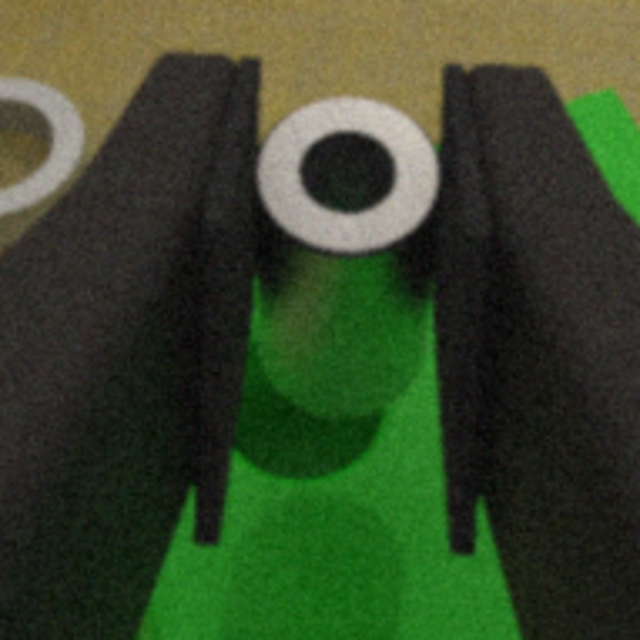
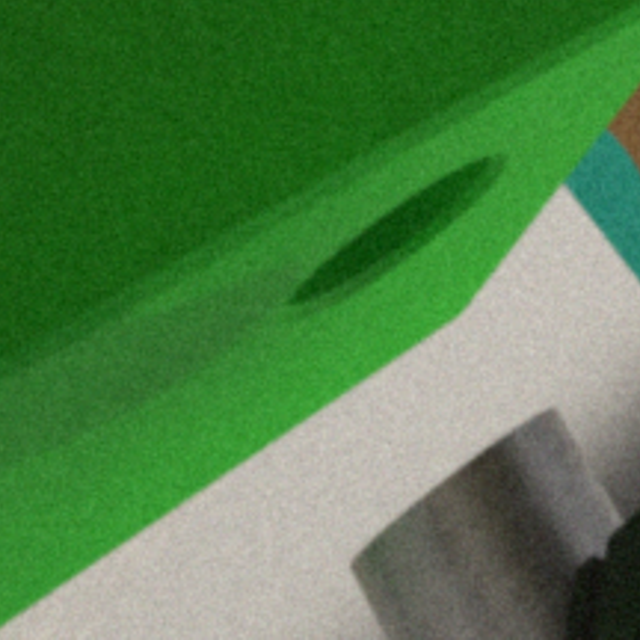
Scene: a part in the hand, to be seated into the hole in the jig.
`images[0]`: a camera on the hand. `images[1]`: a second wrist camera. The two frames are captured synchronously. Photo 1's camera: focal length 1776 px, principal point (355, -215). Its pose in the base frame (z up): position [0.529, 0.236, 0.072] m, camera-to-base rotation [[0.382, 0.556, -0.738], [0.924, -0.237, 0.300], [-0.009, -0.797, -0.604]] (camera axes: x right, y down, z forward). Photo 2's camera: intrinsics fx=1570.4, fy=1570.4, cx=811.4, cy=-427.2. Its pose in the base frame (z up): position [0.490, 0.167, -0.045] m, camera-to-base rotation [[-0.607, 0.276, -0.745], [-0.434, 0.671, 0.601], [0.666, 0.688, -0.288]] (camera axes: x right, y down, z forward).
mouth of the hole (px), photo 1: (301, 396)
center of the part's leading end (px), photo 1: (342, 337)
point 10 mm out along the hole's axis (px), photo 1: (302, 332)
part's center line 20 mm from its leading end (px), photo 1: (347, 196)
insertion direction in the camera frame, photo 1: [-0.02, 0.75, 0.66]
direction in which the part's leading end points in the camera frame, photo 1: [-0.02, 0.72, 0.69]
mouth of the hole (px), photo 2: (397, 238)
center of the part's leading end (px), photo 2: (456, 484)
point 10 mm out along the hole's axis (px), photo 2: (484, 381)
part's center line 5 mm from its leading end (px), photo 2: (501, 566)
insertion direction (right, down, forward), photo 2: [-0.61, -0.71, 0.35]
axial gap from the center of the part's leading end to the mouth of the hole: 13.5 mm
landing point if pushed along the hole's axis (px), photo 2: (338, 282)
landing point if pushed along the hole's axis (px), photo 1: (339, 424)
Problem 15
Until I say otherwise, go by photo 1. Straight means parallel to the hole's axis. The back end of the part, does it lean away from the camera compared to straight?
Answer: No
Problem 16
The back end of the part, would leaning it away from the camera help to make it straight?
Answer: Yes
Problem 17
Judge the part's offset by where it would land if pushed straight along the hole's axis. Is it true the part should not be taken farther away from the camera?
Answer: No
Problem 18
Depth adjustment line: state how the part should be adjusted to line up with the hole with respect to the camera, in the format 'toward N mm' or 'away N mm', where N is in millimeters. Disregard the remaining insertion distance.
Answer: away 2.5 mm
